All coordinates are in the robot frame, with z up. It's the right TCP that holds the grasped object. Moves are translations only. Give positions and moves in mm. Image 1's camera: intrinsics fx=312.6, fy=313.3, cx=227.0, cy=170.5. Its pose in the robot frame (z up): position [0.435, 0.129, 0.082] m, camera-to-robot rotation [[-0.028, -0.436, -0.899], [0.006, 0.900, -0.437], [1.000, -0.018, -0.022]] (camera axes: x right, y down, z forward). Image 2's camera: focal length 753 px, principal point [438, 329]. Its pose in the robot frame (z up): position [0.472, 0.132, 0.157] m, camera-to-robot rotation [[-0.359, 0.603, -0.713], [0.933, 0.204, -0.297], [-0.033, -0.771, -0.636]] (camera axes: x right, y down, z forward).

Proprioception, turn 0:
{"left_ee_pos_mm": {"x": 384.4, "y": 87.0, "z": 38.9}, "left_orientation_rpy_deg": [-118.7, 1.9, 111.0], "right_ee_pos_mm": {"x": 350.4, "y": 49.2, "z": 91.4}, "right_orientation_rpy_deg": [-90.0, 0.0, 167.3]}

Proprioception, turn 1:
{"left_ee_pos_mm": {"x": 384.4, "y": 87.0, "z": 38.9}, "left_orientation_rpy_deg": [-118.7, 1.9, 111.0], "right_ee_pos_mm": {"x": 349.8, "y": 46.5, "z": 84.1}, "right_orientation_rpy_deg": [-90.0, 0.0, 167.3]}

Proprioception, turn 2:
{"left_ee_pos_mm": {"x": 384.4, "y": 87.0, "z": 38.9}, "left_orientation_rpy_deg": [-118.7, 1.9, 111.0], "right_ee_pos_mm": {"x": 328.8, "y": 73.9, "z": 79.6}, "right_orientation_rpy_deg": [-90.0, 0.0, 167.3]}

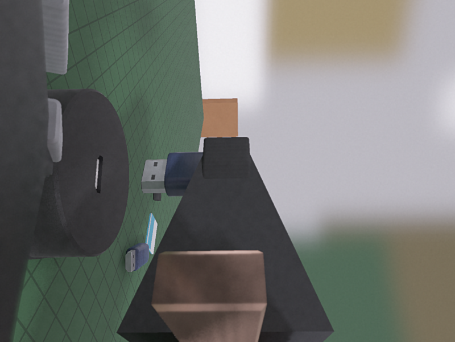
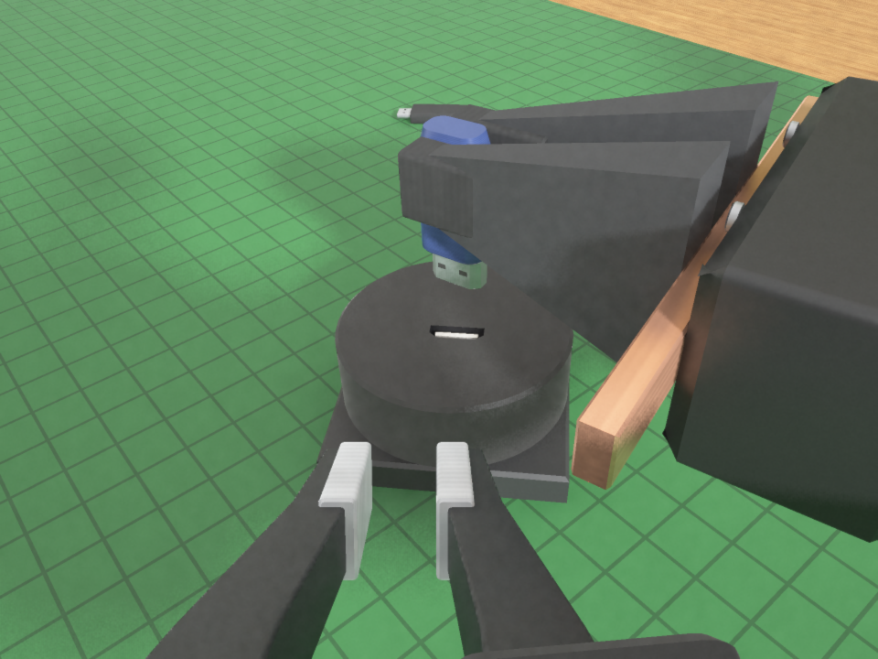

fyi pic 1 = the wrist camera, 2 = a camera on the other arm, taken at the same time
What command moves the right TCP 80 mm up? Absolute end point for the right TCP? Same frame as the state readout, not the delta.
{"x": 328.8, "y": 73.9, "z": 159.6}
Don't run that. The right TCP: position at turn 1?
{"x": 349.8, "y": 46.5, "z": 84.1}
